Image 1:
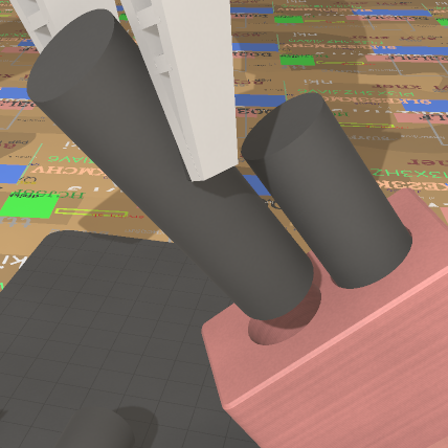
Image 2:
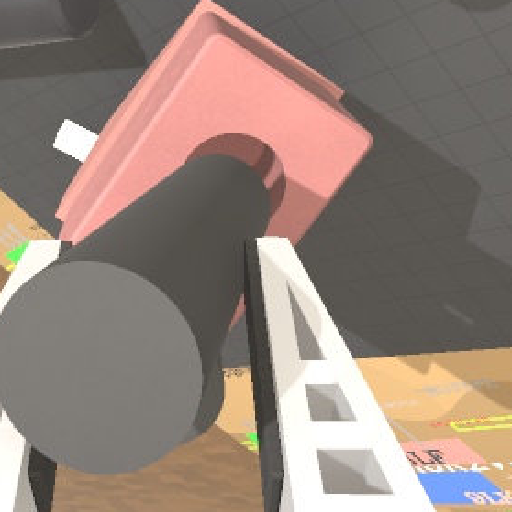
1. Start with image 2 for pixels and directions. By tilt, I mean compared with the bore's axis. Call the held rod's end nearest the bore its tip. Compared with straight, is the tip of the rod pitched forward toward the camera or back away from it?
The tip is pitched back away from the camera.
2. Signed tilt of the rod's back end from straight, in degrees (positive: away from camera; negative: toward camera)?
-10°
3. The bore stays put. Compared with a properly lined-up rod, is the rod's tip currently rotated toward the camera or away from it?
The tip is rotated 10° away from the camera.
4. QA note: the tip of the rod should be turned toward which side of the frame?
Left
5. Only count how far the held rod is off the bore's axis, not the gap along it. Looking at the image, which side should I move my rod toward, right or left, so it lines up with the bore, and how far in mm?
Right, 4.5 mm
